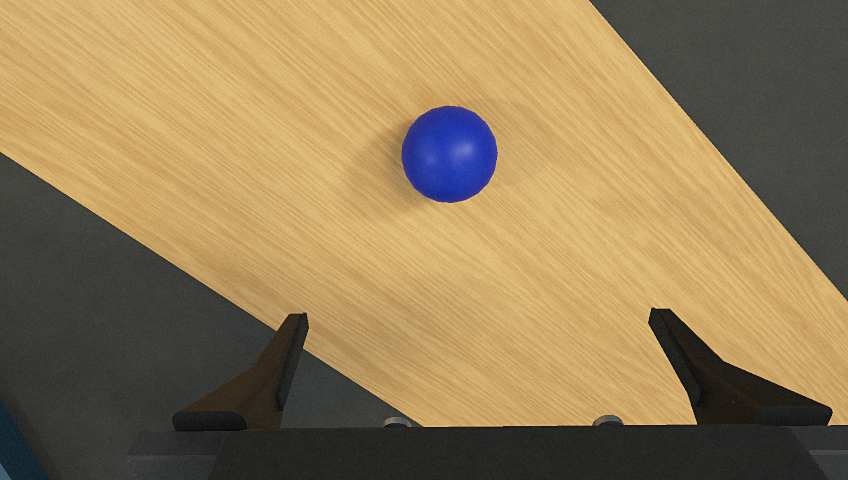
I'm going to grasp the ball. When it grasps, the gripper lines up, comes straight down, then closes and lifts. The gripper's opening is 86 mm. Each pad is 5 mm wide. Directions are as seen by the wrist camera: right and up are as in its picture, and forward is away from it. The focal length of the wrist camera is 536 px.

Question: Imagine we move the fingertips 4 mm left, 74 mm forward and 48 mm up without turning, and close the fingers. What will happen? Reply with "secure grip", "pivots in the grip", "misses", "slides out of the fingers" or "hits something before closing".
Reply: secure grip

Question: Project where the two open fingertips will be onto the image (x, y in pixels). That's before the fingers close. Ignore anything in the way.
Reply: (339, 169) and (559, 164)

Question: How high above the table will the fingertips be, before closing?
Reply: 22 mm
